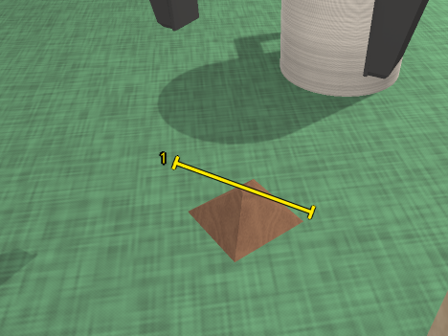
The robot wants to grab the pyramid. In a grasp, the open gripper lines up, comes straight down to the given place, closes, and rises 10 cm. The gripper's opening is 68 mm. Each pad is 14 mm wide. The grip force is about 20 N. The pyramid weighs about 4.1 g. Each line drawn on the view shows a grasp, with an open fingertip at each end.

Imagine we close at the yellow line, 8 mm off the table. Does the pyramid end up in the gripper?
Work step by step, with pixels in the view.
Open fingertips: (175, 162) and (311, 212)
Way in: clear.
The fingers overlap it by 7 mm from their tips.
They meet a corner or a slope.
That's too steep for friction to hold.
Answer: No
